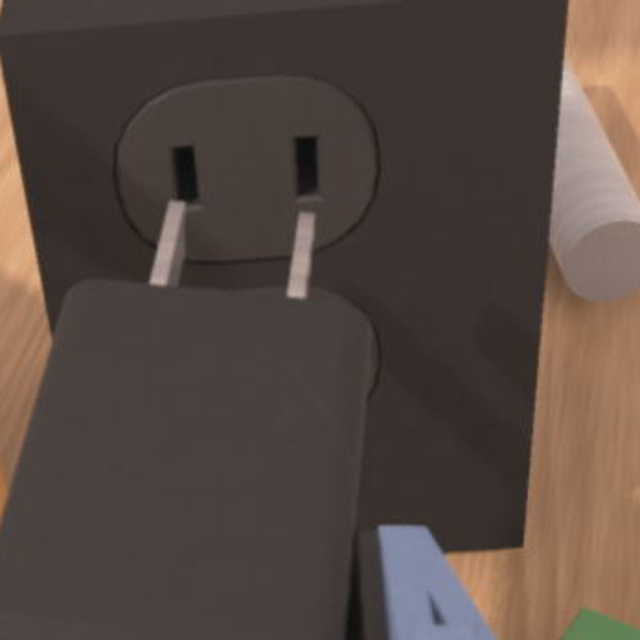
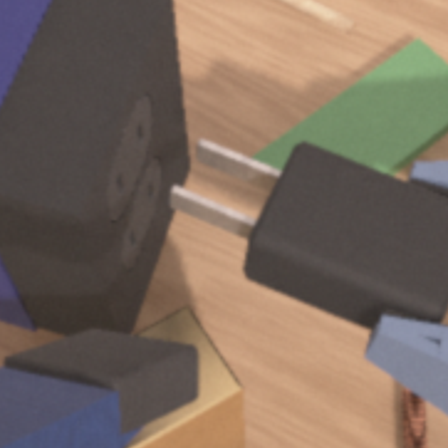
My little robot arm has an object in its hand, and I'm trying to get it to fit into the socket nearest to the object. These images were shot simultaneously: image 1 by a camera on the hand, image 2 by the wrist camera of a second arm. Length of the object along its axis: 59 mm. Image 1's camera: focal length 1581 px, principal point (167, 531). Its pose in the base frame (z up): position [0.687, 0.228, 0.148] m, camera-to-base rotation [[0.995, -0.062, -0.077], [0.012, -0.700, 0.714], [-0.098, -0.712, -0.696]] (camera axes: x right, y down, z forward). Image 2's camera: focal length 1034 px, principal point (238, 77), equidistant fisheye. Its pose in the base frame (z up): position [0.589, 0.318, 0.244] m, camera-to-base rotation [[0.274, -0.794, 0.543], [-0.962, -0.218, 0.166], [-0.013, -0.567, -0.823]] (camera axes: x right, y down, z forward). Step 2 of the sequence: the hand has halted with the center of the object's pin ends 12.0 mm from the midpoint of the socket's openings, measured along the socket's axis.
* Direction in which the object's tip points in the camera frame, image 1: [0.15, -0.74, 0.66]
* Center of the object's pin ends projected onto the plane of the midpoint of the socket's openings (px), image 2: (129, 158)
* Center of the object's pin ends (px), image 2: (184, 172)
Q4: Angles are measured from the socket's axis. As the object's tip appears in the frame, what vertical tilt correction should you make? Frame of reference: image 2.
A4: Tip tilted down
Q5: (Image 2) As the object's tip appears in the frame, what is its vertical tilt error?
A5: Tip tilted up
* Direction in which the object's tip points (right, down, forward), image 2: [-0.91, -0.36, 0.19]
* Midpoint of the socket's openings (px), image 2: (131, 158)
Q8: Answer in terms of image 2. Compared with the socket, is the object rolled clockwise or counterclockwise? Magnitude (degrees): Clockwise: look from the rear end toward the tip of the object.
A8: Clockwise, 6°
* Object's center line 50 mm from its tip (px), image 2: (413, 265)
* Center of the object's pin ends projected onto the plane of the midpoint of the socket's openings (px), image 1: (239, 166)
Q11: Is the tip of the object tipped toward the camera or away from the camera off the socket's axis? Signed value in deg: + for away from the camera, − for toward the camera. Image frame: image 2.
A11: 1
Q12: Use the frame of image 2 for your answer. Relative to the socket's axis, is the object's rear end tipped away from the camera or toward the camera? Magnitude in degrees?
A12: Toward, 1°
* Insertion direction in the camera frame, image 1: [0.01, -0.70, 0.71]
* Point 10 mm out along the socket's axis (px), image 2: (176, 169)
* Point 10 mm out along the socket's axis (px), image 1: (249, 228)
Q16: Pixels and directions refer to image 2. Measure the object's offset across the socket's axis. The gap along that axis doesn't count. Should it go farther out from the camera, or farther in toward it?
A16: Farther out from the camera, 1.3 mm.
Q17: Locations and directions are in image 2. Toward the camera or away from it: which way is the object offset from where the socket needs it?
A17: Toward
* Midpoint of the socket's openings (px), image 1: (246, 174)
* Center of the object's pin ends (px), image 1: (241, 231)
